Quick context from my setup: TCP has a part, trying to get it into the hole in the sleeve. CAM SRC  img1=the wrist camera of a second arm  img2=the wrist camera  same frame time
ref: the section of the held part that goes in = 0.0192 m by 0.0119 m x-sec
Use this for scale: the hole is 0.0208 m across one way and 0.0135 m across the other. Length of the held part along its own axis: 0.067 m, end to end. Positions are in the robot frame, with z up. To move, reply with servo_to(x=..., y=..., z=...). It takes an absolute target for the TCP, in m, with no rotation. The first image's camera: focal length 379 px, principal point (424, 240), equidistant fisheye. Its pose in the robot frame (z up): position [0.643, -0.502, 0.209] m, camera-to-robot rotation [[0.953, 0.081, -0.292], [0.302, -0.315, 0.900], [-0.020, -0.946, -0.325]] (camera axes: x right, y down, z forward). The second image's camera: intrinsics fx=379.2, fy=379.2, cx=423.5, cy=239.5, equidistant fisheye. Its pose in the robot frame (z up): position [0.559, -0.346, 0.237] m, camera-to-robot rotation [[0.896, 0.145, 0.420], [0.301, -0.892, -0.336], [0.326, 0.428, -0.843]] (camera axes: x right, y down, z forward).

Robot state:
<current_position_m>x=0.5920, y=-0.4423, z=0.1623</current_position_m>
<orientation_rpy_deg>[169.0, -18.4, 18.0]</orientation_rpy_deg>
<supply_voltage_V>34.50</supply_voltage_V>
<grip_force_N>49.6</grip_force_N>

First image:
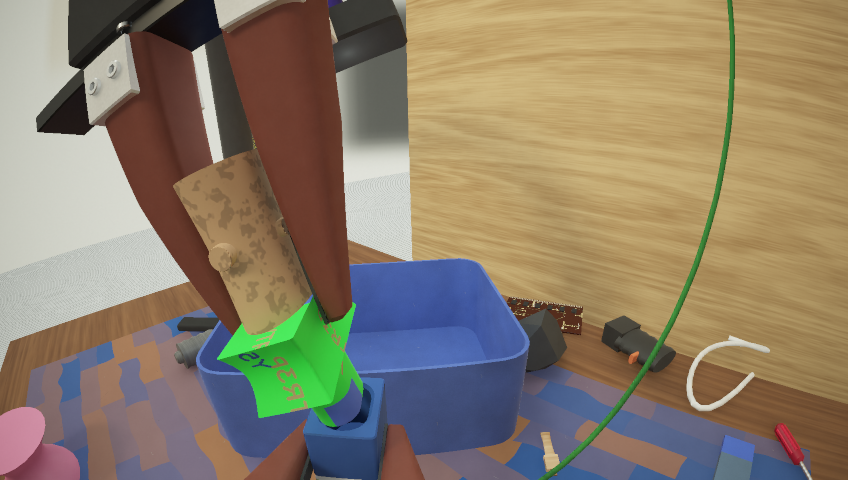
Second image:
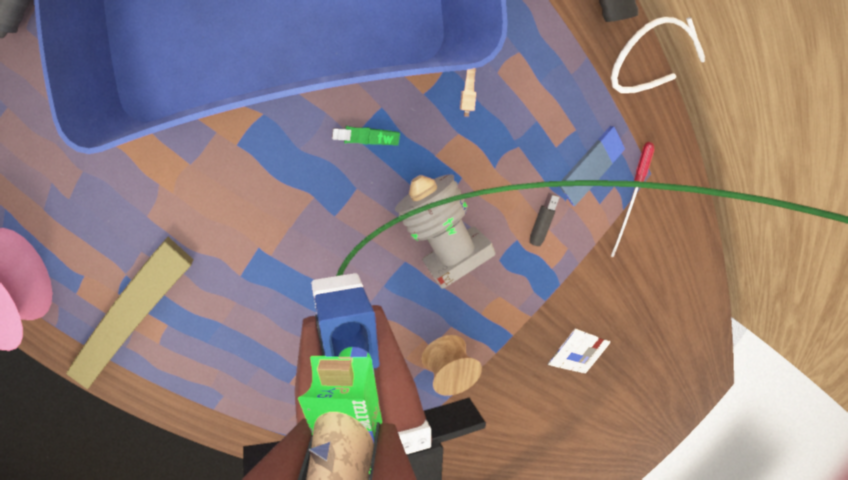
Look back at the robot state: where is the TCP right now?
x=0.5920, y=-0.4423, z=0.1623
